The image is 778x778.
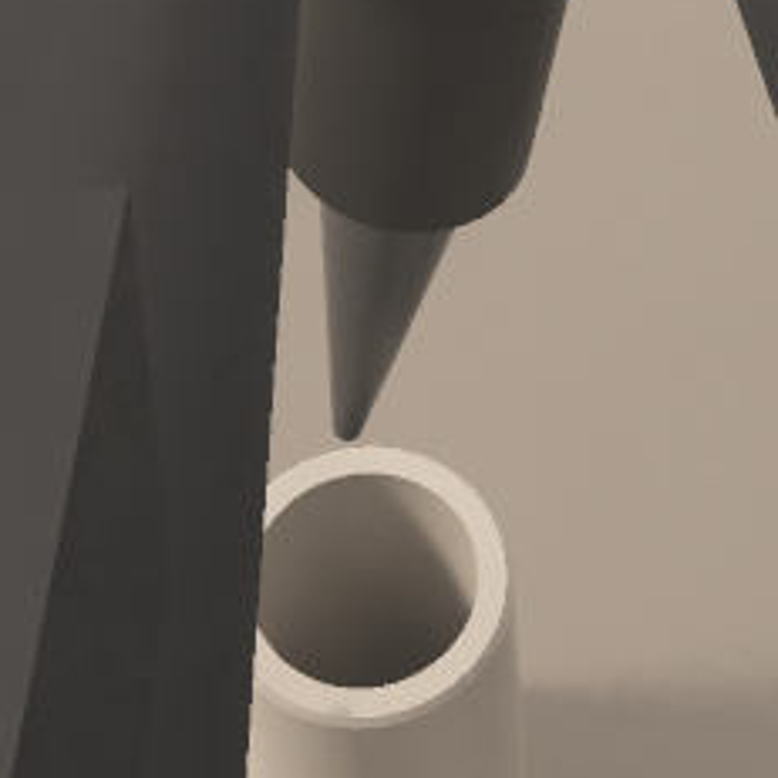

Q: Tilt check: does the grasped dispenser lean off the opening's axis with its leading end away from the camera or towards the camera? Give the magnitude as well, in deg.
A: away, 2 deg

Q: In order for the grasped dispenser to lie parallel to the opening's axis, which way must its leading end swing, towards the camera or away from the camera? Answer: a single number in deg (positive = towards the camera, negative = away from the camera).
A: 2

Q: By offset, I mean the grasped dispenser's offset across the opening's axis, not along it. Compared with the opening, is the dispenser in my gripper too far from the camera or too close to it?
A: It's too far from the camera.

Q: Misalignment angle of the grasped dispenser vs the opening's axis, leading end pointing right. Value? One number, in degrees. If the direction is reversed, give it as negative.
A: -10

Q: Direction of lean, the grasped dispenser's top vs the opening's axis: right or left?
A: right

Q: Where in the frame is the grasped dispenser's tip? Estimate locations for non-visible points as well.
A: [347, 427]

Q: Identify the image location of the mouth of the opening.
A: [364, 576]

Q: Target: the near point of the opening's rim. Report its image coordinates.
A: [378, 687]

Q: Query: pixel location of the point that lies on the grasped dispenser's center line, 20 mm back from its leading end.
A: [388, 207]

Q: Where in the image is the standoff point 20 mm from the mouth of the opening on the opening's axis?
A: [337, 373]

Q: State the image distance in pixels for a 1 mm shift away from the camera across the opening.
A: 15.8

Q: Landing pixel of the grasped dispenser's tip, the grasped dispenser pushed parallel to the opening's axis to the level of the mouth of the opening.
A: [362, 546]

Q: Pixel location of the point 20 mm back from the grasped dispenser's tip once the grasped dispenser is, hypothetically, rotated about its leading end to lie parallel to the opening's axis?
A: [318, 200]
